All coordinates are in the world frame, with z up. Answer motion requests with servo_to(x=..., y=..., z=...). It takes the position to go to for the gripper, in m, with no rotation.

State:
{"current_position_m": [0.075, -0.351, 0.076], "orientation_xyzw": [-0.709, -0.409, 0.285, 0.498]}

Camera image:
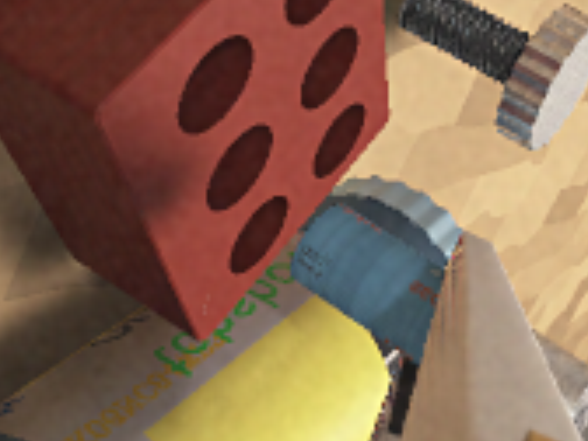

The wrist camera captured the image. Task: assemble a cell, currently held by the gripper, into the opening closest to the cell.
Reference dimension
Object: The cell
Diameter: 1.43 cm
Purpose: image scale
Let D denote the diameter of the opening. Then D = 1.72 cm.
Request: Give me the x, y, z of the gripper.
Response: [0.075, -0.351, 0.076]
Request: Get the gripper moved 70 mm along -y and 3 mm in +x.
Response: servo_to(x=0.078, y=-0.421, z=0.076)
